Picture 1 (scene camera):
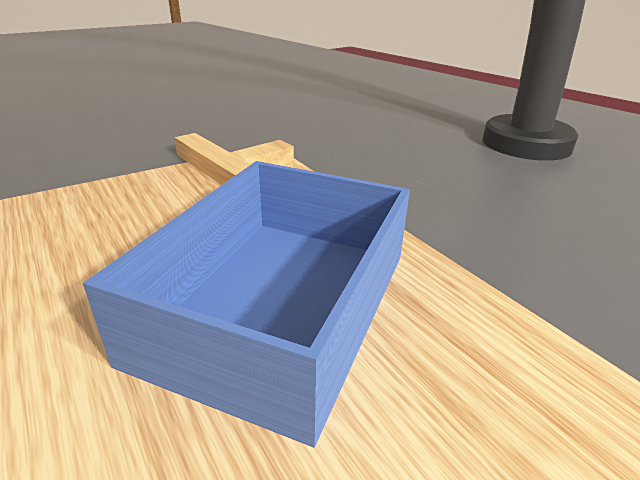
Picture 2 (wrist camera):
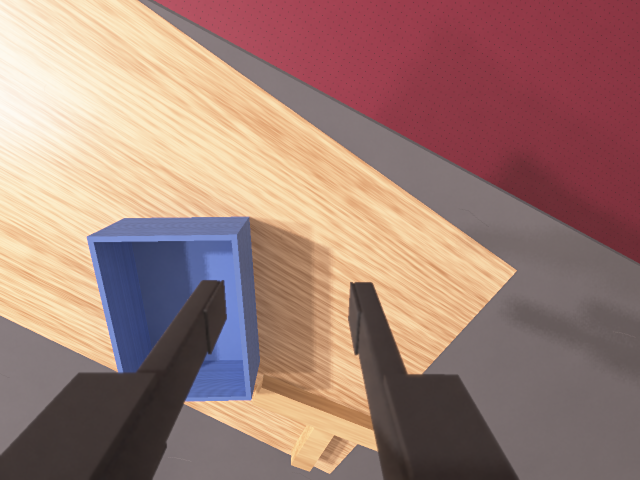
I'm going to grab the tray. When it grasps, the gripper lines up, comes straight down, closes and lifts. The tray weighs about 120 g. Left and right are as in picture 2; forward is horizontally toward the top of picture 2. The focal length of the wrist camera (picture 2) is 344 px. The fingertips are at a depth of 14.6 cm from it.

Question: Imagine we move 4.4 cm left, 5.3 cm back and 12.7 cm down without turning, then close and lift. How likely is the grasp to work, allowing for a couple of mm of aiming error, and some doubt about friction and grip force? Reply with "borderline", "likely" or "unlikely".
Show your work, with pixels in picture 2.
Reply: Open fingertips: (214, 283) and (278, 284)
Their height above the table: 1.9 cm
Way in: clear.
The fingers overlap it by 3.0 cm from their tips.
Width at the pads: 0.4 cm
Once gripped, the pads press on it head-on.
Weight: about 120 g
Center of mass: (190, 305), 5.3 cm horizontally from the middle of where it's gripped
The pads can hold that.
Answer: likely

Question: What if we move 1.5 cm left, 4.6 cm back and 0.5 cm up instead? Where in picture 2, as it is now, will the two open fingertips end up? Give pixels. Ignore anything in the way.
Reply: (199, 397) and (315, 397)

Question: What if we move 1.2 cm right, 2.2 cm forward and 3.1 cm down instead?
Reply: (262, 228) and (368, 230)

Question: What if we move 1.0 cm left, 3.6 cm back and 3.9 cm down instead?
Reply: (230, 324) and (323, 325)

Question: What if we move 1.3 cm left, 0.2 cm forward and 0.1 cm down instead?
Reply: (193, 294) and (317, 295)
